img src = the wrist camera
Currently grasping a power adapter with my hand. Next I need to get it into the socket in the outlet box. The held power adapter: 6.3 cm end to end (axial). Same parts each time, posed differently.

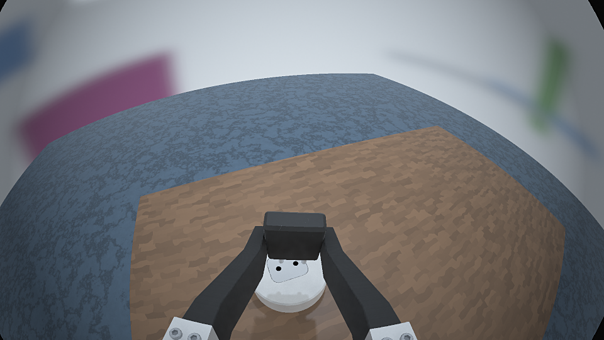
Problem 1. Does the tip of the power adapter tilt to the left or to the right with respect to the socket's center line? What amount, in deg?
Left, 2°

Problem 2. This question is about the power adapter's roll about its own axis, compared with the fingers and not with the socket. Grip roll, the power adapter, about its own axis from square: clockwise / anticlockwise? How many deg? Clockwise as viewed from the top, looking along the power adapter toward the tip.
0°

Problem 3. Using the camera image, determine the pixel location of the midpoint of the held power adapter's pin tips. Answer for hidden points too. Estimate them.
(292, 261)

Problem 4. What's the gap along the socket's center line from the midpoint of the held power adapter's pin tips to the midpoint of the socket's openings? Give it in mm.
43.6 mm

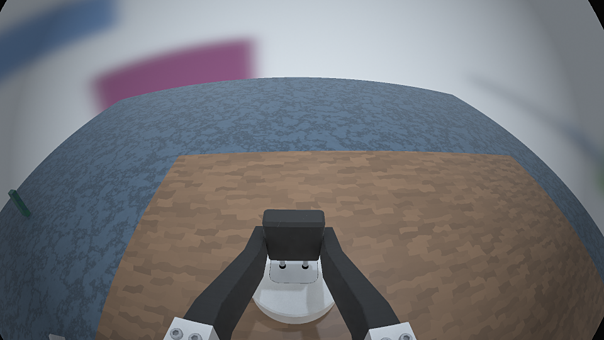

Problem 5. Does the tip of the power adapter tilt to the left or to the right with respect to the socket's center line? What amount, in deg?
0°

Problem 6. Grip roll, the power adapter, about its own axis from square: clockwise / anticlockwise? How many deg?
0°

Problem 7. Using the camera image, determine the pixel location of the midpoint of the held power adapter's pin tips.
(293, 264)

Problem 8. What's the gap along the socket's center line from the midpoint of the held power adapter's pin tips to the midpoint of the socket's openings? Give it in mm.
2.7 mm

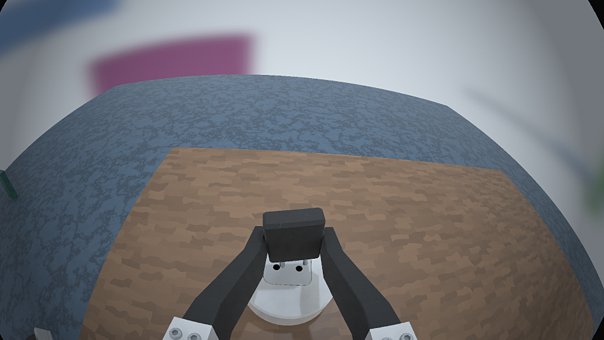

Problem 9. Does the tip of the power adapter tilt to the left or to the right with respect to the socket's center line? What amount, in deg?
Right, 5°

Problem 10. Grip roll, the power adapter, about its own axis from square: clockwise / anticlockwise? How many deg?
Anticlockwise, 8°

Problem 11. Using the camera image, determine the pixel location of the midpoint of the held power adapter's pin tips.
(293, 264)

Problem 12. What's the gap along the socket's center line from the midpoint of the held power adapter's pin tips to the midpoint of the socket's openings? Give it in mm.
3.6 mm

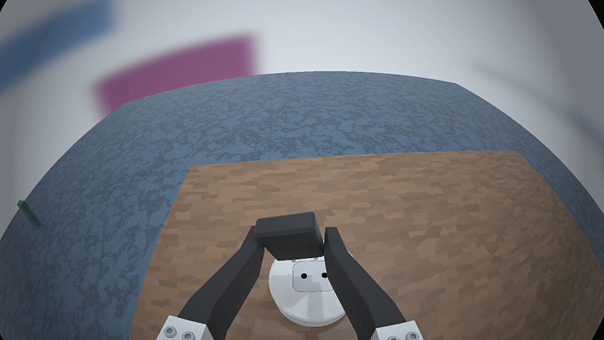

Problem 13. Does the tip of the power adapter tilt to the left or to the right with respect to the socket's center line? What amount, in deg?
Right, 11°

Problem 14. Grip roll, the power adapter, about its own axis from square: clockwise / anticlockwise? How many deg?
Anticlockwise, 1°

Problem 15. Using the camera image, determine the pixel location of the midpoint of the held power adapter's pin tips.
(304, 259)

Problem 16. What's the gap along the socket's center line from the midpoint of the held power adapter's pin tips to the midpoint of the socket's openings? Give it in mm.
24.6 mm

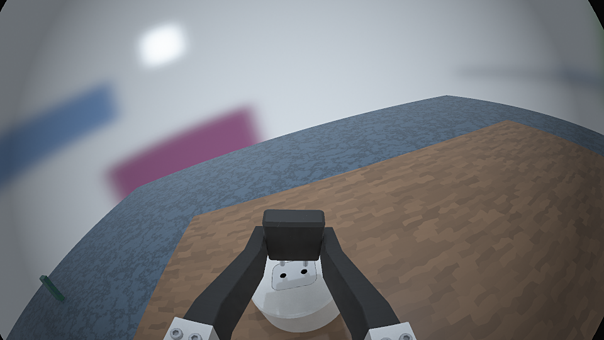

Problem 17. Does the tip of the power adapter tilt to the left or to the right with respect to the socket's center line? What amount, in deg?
Left, 10°

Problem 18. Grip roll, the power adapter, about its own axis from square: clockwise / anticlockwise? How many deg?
0°

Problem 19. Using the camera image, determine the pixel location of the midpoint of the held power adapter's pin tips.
(293, 264)

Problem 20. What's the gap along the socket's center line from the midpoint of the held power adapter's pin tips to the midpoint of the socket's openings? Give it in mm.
12.3 mm

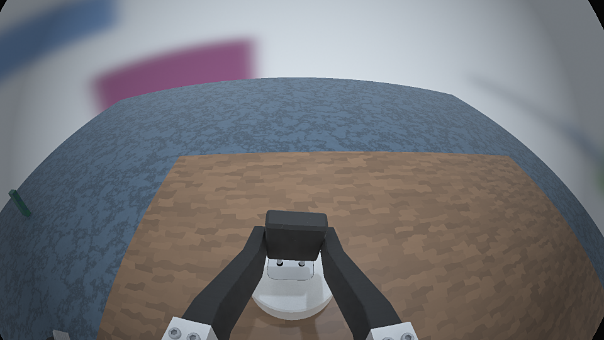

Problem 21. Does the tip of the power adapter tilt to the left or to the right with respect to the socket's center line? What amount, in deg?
Left, 4°

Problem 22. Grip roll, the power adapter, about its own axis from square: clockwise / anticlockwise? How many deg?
0°

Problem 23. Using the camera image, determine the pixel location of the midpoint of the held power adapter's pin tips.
(290, 262)

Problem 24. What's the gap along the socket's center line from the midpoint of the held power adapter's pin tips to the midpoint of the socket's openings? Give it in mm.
7.3 mm

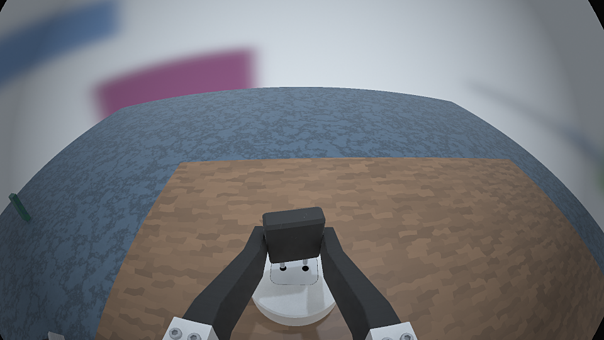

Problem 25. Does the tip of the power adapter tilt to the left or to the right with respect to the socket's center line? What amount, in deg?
0°

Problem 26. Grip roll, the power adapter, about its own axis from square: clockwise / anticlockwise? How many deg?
Anticlockwise, 11°

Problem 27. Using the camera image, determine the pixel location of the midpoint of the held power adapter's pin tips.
(293, 264)

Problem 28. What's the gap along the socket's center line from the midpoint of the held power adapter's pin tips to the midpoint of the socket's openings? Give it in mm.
6.0 mm
